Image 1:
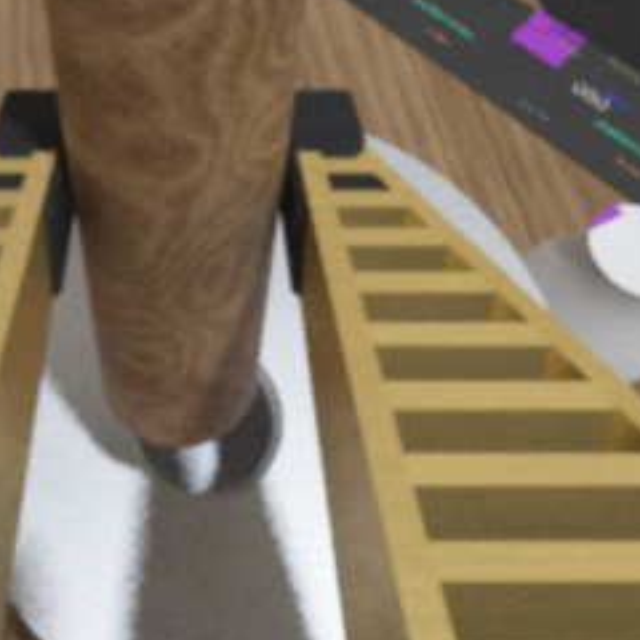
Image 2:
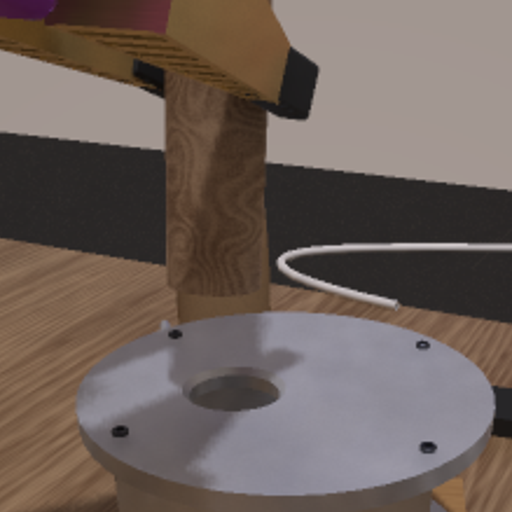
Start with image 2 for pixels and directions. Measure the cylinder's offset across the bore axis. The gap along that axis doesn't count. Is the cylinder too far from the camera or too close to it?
Too far from the camera, by 2 mm.
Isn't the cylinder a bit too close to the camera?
No
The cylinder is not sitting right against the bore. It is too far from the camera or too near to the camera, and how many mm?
Too far from the camera, by 2 mm.
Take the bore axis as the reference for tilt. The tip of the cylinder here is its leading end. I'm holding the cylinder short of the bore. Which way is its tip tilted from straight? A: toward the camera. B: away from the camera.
A
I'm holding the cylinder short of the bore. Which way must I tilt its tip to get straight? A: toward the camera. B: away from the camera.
B
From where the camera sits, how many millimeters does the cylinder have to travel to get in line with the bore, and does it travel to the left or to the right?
5 mm, to the right
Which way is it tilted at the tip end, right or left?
left
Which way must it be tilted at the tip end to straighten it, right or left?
right
